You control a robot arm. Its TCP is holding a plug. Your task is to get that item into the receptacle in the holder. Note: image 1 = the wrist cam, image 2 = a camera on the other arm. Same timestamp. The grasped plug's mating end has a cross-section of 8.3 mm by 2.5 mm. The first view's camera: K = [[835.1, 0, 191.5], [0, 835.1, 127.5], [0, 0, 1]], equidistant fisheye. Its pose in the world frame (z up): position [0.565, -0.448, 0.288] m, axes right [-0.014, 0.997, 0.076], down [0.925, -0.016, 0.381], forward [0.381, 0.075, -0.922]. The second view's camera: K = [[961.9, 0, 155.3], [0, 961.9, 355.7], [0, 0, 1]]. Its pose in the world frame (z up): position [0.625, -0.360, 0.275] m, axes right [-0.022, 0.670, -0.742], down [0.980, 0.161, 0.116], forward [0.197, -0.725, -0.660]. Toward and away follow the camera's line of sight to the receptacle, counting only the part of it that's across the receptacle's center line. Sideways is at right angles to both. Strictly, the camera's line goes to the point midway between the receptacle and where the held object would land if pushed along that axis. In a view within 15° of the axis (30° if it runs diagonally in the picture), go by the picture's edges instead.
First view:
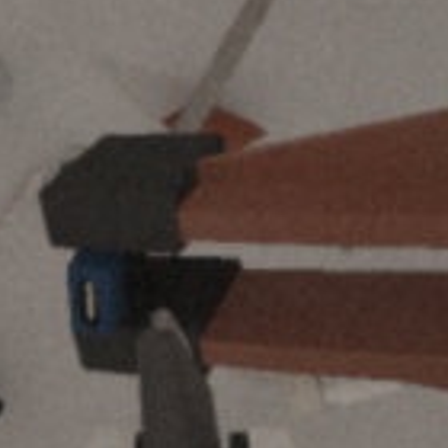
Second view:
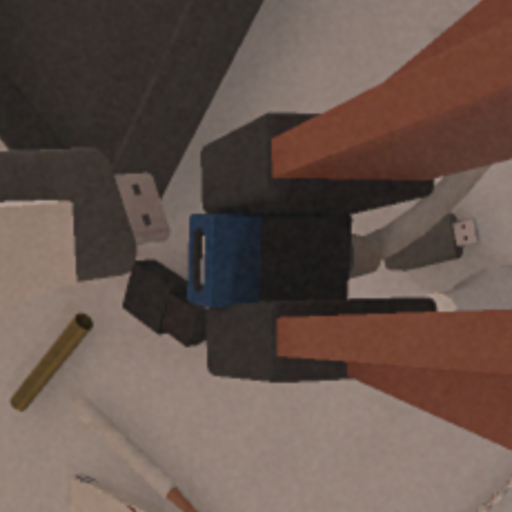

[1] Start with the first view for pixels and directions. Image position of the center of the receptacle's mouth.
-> (88, 303)

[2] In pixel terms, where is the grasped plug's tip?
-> (171, 331)

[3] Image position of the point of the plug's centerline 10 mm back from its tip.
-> (176, 383)

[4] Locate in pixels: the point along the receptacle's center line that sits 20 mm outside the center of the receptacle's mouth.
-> (44, 384)

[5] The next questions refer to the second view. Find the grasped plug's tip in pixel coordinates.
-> (156, 207)

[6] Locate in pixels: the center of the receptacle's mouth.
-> (198, 260)

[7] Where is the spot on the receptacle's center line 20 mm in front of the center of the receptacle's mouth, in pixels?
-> (63, 263)

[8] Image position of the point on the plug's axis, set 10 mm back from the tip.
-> (89, 213)

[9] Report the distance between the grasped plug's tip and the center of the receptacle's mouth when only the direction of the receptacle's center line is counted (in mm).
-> 15 mm

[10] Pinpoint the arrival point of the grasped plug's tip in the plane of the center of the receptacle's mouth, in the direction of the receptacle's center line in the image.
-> (264, 207)

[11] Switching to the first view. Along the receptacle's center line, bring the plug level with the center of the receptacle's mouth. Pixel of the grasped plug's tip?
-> (193, 272)

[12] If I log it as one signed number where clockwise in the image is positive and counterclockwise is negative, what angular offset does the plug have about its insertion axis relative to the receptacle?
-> -24°

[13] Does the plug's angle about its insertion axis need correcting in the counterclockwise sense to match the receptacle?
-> No.

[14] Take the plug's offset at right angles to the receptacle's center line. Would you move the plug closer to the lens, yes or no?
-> No

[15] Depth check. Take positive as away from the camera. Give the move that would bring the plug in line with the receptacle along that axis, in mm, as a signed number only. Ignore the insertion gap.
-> +13

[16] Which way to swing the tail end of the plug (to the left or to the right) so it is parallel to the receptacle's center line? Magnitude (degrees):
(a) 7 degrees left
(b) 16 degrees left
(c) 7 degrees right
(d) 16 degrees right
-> b

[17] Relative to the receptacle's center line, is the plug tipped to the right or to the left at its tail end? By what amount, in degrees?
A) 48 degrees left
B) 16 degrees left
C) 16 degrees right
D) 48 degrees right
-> C

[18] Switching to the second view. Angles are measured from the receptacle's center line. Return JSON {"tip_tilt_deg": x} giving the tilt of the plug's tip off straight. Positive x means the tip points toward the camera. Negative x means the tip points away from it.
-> {"tip_tilt_deg": -16}

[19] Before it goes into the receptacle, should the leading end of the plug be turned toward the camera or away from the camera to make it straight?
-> toward

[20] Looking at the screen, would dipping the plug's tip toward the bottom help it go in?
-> Yes

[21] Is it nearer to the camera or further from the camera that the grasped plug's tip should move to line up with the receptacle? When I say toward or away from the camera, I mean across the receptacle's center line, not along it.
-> further

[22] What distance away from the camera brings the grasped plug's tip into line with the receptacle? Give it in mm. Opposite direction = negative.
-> 17
